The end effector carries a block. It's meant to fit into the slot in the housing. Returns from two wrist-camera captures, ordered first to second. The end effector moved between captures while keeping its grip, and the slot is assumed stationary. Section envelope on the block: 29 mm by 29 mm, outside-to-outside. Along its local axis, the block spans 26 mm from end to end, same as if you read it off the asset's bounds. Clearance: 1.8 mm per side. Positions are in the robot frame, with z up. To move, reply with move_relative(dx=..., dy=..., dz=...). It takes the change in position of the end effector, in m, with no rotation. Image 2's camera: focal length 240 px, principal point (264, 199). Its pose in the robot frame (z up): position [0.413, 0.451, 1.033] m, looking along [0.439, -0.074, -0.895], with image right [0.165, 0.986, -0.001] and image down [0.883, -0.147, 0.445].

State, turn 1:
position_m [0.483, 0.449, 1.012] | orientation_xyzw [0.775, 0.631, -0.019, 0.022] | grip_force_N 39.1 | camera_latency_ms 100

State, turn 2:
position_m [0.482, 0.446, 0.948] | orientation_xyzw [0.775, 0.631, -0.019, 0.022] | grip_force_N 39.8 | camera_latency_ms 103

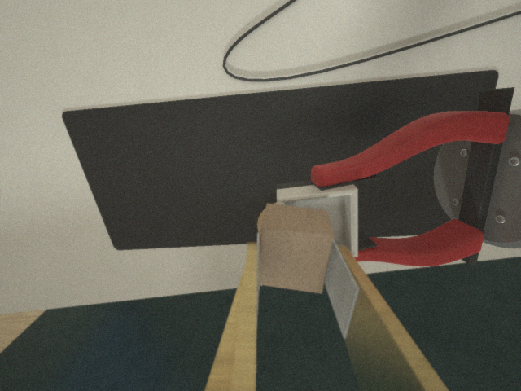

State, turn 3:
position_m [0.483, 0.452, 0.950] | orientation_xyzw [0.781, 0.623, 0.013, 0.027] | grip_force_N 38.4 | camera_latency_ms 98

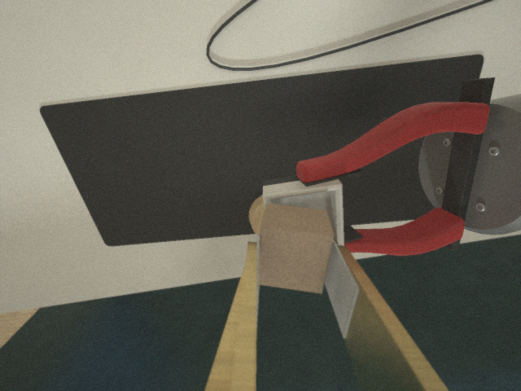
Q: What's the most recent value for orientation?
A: [0.781, 0.623, 0.013, 0.027]
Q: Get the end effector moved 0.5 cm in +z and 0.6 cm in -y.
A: move_relative(dx=0.000, dy=-0.006, dz=0.005)
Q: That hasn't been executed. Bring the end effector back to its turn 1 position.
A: move_relative(dx=0.000, dy=-0.003, dz=0.062)
